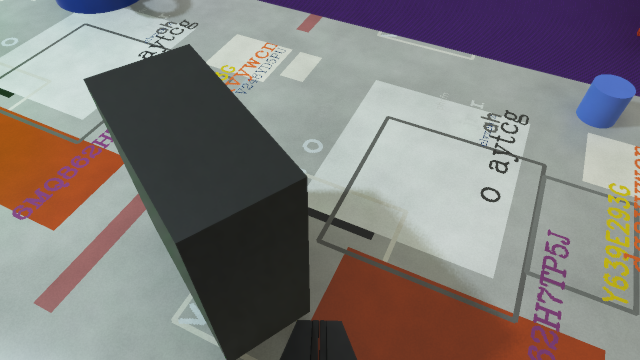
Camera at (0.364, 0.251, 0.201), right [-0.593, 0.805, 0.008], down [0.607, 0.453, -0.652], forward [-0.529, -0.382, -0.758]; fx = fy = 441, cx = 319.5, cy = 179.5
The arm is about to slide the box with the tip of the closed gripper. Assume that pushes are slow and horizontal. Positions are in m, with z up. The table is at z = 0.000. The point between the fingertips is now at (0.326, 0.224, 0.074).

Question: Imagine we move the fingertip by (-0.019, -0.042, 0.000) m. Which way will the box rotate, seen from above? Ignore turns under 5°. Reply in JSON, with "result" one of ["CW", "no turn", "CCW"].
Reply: {"result": "no turn"}
